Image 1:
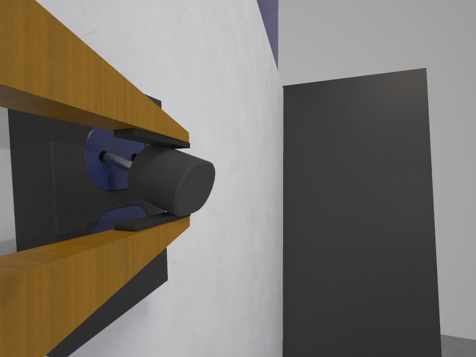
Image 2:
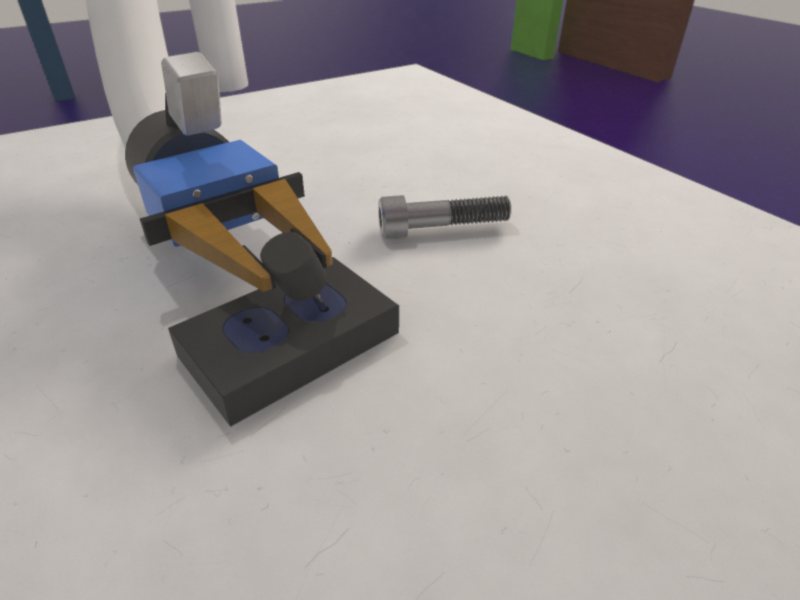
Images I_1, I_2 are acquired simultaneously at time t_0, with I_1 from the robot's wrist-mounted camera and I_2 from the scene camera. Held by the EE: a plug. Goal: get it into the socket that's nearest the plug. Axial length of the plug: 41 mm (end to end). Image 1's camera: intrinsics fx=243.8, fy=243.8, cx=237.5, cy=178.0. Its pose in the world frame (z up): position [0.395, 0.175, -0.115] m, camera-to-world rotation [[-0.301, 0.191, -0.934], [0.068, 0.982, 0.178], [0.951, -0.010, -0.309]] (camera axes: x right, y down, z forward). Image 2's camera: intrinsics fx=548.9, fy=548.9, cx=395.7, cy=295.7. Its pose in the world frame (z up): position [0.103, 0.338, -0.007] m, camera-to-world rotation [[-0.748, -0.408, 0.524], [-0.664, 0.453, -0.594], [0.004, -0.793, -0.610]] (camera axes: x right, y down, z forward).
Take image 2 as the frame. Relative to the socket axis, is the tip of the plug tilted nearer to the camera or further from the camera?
Further

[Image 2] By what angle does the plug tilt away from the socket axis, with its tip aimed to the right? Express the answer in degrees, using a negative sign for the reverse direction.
17

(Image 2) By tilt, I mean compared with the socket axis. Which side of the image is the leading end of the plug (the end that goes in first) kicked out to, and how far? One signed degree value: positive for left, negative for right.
-17°

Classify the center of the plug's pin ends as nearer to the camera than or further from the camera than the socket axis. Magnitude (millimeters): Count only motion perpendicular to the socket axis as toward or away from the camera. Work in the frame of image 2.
Further, 0.1 mm

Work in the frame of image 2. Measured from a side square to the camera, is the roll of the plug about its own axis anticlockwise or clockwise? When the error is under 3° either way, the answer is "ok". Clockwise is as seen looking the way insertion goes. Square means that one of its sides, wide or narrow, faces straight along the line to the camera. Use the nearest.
Anticlockwise

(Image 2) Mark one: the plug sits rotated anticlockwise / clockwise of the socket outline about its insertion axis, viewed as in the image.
clockwise

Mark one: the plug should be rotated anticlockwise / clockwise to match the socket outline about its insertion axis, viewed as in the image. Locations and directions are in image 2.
anticlockwise
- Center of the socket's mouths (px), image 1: (121, 158)
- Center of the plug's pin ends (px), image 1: (122, 158)
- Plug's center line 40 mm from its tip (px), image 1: (195, 187)
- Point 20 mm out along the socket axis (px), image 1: (157, 156)
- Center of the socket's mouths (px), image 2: (314, 301)
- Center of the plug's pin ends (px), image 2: (314, 299)
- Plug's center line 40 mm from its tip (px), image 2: (286, 253)
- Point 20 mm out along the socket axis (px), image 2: (311, 272)
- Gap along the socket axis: 1.0 mm
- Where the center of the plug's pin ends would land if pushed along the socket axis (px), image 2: (314, 300)
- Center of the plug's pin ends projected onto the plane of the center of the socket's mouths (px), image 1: (121, 158)
